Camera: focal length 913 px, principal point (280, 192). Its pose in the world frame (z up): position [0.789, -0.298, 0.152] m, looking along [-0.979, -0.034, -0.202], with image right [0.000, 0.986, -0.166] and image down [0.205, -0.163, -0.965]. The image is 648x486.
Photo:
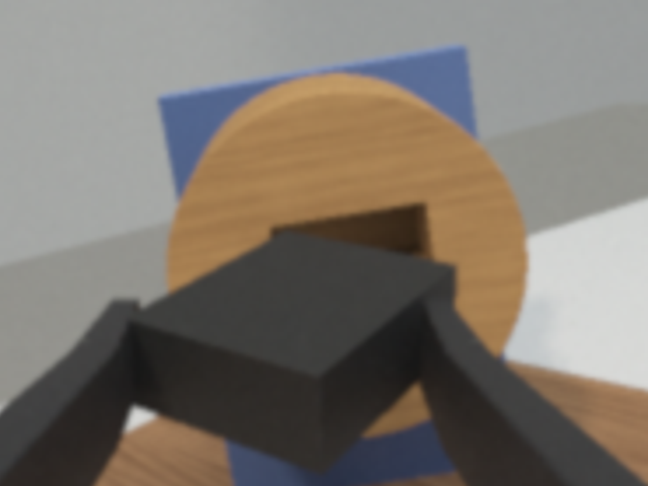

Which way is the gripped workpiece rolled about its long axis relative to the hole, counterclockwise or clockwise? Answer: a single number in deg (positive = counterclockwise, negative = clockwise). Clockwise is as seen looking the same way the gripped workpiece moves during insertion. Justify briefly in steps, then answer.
Across its leading end, its midline runs from (366, 246) to (366, 324)
Matched to the hole, that would run from (360, 245) to (372, 325)
So it's rolled about 10° clockwise
=> -10
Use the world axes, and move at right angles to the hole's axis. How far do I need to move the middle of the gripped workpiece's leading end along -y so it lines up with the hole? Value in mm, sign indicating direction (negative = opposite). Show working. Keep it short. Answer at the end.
Move right ≈ -0.6 mm, along [0.00, 0.99, 0.13]
Move farther from the camera ≈ 5.5 mm, along [0.00, 0.13, -0.99]
y: -0.6 × 0.99 + 5.5 × 0.13 = 0.1 mm
=> -0.1
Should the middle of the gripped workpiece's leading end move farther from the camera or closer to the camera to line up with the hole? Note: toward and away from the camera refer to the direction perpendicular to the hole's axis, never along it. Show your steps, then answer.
Leading end at (366, 285), hole at (352, 249)
Gap along the axis ≈ 45.8 mm
Pushed straight in, it lands at (348, 227)
Its miss has a component of 22.0 px closer to the camera
Scale that way ≈ 4.03 px/mm
Offset = 22.0 / 4.03 = 5.5 mm
=> farther
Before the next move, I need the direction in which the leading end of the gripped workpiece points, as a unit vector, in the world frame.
[-0.82, 0.57, 0.01]
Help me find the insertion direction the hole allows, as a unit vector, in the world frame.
[-1.00, 0.00, 0.00]
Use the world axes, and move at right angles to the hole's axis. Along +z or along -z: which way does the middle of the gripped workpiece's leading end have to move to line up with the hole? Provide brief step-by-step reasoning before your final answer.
Move right ≈ -0.6 mm, along [0.00, 0.99, 0.13]
Move farther from the camera ≈ 5.5 mm, along [0.00, 0.13, -0.99]
z: -0.6 × 0.13 + 5.5 × -0.99 = -5.5 mm
=> -z
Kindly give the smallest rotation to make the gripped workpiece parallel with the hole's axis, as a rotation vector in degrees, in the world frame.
[0, 0, 35]
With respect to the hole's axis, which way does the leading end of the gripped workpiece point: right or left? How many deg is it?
right, 34°
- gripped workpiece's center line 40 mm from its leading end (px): (241, 374)
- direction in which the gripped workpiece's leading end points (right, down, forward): [0.56, -0.27, 0.79]
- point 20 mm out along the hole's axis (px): (359, 273)
